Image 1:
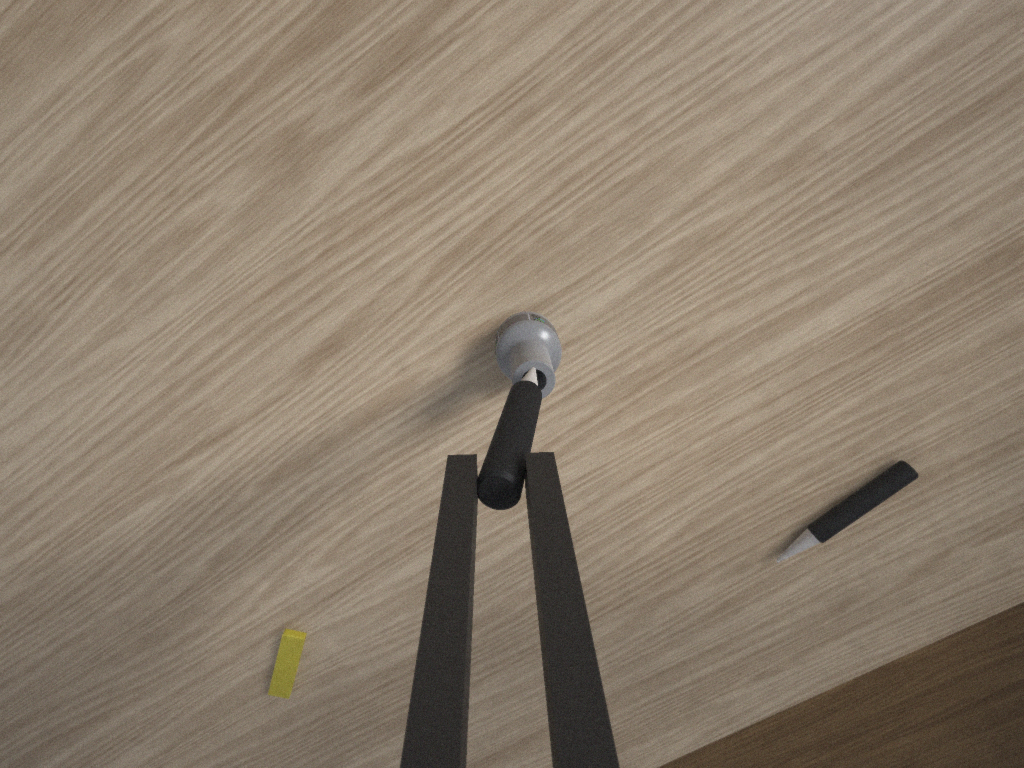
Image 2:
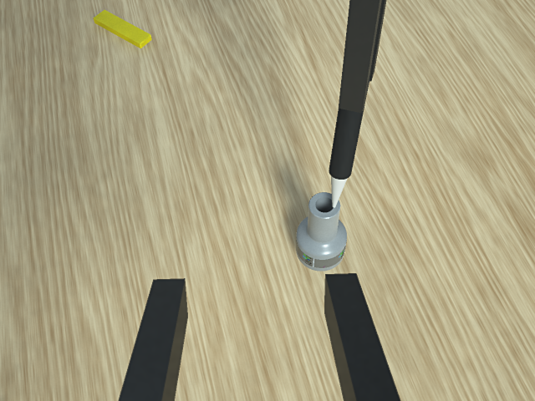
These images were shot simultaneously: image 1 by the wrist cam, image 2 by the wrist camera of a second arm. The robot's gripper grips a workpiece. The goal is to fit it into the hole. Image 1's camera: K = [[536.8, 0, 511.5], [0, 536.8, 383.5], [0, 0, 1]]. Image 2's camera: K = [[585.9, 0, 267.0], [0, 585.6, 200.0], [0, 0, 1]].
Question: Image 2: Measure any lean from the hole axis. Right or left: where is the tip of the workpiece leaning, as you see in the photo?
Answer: left
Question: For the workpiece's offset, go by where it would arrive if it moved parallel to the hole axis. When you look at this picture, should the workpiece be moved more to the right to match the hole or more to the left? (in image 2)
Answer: left
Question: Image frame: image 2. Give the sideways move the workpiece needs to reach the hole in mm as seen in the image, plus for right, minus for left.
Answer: -4.7 mm
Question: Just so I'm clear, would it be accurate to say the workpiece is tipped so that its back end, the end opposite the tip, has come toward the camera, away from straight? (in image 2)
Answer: No
